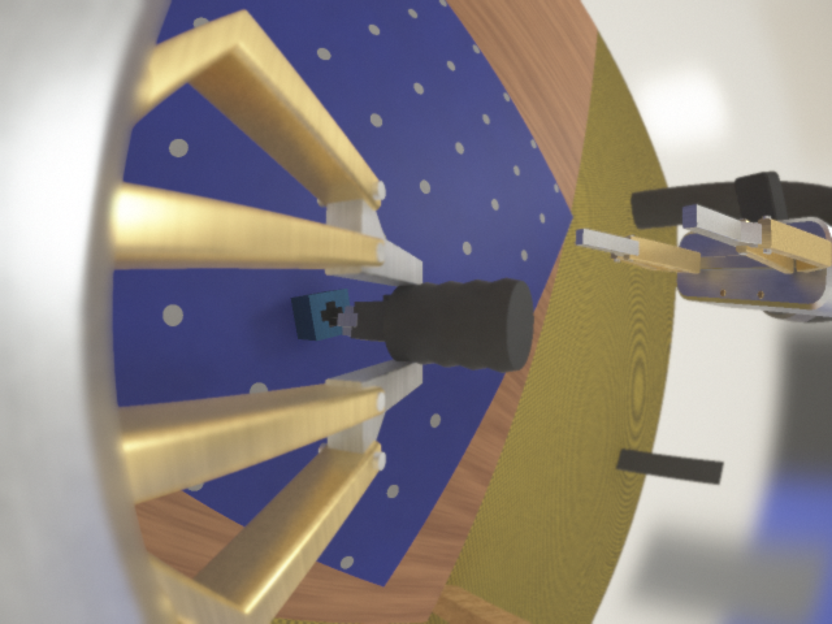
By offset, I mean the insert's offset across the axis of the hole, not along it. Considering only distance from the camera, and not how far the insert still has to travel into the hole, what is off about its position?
It is too close to the camera

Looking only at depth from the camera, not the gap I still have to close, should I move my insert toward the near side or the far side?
Toward the far side.

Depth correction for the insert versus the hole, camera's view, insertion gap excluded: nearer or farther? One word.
farther

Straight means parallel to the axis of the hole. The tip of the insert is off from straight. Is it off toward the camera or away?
toward

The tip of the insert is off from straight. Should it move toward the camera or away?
away

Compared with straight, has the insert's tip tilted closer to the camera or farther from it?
Closer to the camera.

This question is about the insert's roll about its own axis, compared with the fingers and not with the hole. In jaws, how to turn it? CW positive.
-8.4°

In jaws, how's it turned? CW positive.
+8.4°

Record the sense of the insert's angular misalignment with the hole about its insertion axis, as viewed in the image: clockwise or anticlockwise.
clockwise

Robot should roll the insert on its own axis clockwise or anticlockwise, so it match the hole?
anticlockwise

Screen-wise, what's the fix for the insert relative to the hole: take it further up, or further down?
Take it further up on the screen.

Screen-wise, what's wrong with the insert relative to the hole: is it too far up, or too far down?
It's too far down on the screen.

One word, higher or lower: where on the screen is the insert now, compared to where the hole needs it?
lower
